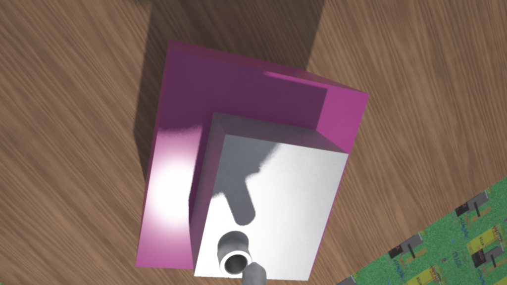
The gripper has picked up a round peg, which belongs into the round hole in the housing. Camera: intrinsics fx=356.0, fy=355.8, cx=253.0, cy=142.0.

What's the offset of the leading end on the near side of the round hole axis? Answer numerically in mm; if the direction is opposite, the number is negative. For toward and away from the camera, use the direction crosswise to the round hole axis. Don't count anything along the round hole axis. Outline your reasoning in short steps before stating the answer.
Leading end at (254, 264), round hole at (236, 264)
Gap along the axis ≈ 10.1 mm
Pushed straight in, it lands at (249, 251)
Its miss has a component of 7.5 px to the near side
Scale that way ≈ 1.67 px/mm
Offset = 7.5 / 1.67 = 4.5 mm
=> 4.5
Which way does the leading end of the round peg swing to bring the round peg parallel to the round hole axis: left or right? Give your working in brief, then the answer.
Leading end at (254, 264)
10 mm back along its center line: (254, 279)
If it were straight, that would be at (259, 279)
The difference has a component of 4.8 px left
At about 2.32 px/mm, that's 4.8 / 2.32 = 2.1 mm
Its rear end leans asin(2.1 / 10) = 12° that way, so its leading end points right
=> Left
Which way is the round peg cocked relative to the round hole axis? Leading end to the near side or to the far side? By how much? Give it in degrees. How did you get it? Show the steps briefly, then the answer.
Leading end at (254, 264)
10 mm back along its center line: (254, 279)
If it were straight, that would be at (259, 279)
The difference has a component of 1.1 px to the near side
At about 1.82 px/mm, that's 1.1 / 1.82 = 0.6 mm
Its rear end leans asin(0.6 / 10) = 3° that way, so its leading end points to the far side
=> 3° to the far side
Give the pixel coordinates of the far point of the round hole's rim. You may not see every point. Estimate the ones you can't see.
(239, 273)
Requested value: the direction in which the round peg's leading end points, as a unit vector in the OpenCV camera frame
[-0.01, -0.32, 0.95]
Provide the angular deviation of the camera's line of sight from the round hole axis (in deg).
39
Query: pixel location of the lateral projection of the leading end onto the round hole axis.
(240, 278)
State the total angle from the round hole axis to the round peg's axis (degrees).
13
